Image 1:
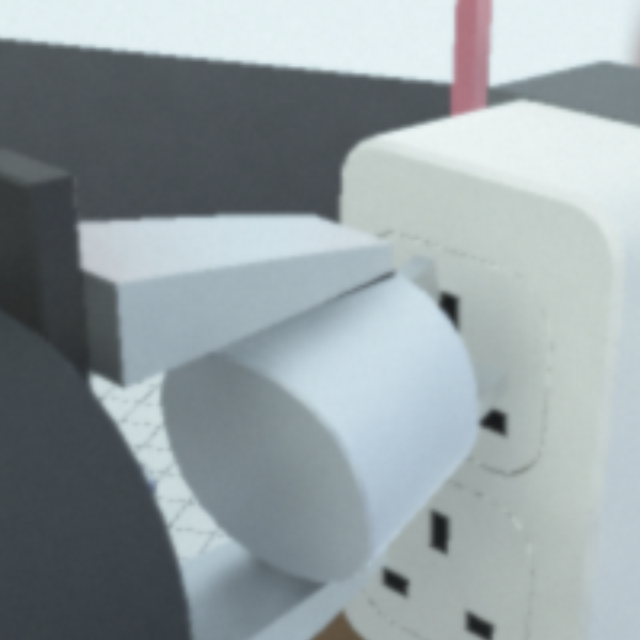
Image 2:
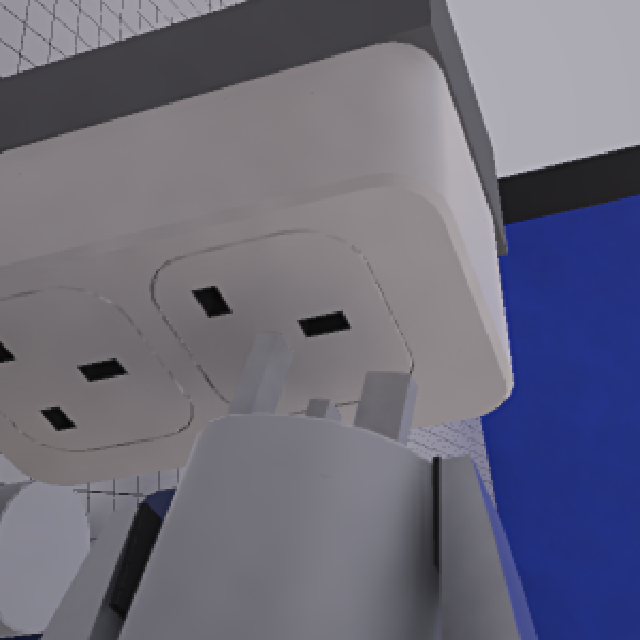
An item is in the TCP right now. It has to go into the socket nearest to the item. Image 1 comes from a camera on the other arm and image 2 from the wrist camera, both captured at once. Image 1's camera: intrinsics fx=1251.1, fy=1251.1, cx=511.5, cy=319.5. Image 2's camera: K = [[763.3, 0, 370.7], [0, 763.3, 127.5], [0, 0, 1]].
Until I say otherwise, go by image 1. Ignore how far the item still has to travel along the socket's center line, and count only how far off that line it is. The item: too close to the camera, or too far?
Too close
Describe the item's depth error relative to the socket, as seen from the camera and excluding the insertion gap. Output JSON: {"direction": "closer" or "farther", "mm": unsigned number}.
{"direction": "closer", "mm": 10.2}
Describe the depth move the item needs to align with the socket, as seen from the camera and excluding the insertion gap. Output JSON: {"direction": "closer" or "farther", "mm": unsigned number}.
{"direction": "farther", "mm": 10.2}
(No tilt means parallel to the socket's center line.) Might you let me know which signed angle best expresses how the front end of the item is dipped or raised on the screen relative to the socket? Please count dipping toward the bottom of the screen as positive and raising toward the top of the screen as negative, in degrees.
-15°
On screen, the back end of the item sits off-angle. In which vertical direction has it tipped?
Down
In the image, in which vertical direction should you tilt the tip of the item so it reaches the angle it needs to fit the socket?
Down
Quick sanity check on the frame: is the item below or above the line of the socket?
Above
